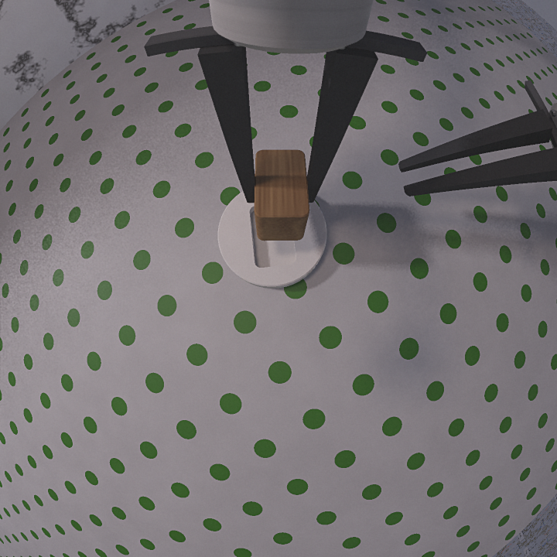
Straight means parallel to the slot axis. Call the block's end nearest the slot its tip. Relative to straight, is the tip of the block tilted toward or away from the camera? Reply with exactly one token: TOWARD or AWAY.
TOWARD

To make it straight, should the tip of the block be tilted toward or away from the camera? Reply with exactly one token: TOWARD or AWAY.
AWAY

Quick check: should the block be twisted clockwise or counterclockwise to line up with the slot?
counterclockwise

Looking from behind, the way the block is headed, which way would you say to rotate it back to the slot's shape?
Counterclockwise.

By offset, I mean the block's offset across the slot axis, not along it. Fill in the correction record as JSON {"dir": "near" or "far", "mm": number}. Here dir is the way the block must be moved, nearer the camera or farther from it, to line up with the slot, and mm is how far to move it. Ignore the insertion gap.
{"dir": "near", "mm": 10.7}

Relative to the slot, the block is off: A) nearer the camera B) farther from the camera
B

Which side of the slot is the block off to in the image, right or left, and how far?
Right, 8.7 mm

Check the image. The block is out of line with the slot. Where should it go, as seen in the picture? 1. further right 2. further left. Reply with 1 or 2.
2

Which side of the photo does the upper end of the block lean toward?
The right.

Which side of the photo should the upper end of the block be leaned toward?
The left.
